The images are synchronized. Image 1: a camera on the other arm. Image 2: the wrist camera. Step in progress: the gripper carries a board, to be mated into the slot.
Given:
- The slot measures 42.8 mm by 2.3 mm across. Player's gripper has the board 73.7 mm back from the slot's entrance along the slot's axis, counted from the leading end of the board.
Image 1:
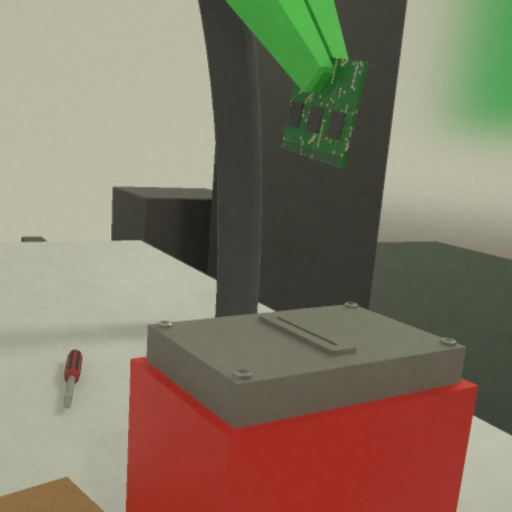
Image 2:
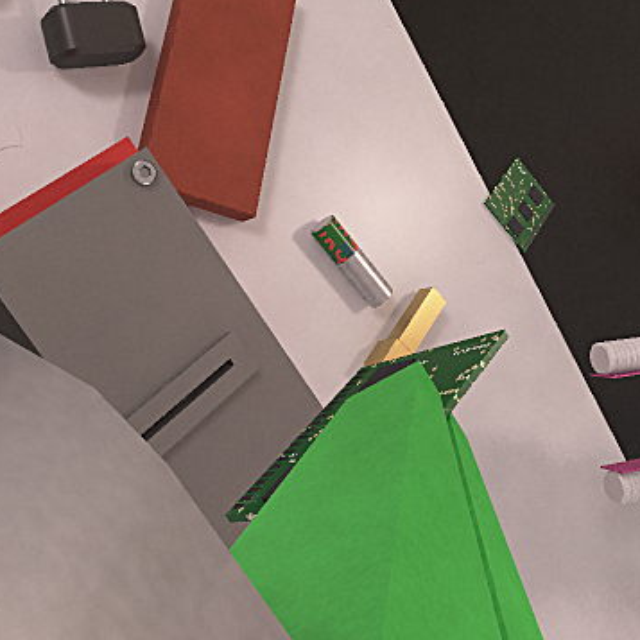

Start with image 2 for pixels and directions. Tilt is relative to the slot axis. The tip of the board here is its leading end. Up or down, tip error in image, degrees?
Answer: Down 7°
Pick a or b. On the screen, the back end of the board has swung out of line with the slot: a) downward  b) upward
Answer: b
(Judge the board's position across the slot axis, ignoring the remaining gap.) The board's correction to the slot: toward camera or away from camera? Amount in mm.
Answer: Away from camera, 5.5 mm.
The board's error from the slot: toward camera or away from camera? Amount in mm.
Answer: Toward camera, 5.5 mm.
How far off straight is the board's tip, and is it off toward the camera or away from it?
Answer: 4°, toward the camera
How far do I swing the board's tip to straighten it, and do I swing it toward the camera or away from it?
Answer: 4°, away from the camera
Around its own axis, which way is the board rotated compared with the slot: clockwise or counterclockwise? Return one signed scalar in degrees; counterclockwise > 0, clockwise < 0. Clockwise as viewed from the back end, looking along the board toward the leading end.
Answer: -1
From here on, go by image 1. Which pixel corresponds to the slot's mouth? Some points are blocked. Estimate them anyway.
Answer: [304, 330]
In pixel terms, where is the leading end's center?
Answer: [310, 157]
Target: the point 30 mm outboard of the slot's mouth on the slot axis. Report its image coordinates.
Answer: [311, 263]
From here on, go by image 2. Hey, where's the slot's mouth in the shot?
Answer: [172, 413]
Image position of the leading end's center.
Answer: [300, 438]
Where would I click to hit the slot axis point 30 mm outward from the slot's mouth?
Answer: [224, 413]
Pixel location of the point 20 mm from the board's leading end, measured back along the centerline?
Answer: [367, 425]
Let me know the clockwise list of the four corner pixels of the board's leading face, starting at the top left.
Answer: [360, 368], [364, 374], [230, 521], [224, 514]
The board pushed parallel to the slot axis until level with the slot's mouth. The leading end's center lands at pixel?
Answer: [150, 433]
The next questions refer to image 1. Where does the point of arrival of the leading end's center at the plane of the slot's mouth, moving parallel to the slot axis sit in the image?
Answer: [294, 325]
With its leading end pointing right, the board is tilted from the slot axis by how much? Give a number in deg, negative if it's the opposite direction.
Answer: -7
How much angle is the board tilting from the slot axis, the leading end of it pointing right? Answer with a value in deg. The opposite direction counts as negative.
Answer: -7
